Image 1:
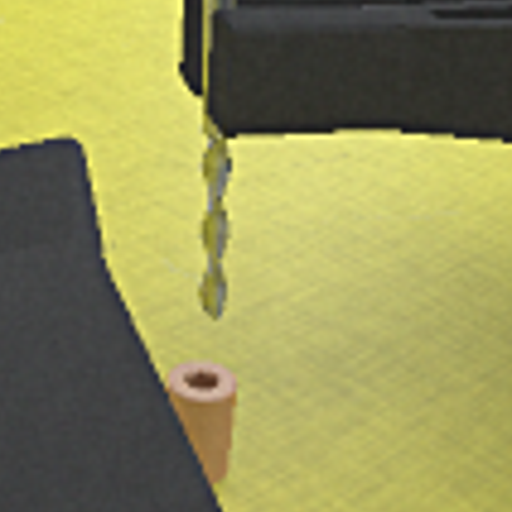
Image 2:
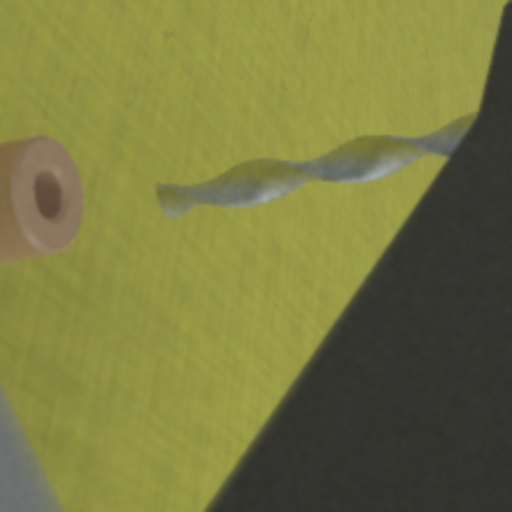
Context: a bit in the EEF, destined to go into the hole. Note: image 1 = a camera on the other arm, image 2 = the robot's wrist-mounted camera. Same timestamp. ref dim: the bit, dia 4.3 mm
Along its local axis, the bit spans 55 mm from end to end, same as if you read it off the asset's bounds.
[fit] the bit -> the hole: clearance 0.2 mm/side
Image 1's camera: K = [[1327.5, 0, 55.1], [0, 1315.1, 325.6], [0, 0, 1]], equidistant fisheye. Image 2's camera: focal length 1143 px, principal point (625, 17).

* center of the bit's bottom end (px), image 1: (212, 313)
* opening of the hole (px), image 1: (202, 379)
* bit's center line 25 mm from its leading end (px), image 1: (216, 167)
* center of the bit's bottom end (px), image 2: (164, 201)
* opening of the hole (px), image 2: (52, 193)
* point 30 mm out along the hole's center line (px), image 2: (360, 135)
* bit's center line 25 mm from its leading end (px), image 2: (426, 145)
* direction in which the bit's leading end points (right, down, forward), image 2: [-0.98, 0.21, 0.02]
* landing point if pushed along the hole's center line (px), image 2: (55, 221)
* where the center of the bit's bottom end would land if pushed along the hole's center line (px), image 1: (206, 370)
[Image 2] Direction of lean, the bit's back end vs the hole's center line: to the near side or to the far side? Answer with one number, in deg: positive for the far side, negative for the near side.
3
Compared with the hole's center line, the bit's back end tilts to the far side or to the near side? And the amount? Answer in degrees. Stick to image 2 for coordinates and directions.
far side, 3 degrees
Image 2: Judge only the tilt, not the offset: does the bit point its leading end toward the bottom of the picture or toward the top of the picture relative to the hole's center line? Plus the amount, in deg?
down, 1 degree
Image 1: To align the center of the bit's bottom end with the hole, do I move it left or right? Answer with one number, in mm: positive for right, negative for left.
-0.6
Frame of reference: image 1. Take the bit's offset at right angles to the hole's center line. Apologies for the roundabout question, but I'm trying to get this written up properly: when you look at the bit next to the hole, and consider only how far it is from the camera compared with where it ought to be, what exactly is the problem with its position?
It's too far from the camera
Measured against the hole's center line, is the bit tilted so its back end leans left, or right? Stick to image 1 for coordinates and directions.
left
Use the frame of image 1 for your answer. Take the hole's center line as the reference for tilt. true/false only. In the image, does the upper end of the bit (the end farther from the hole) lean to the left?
true
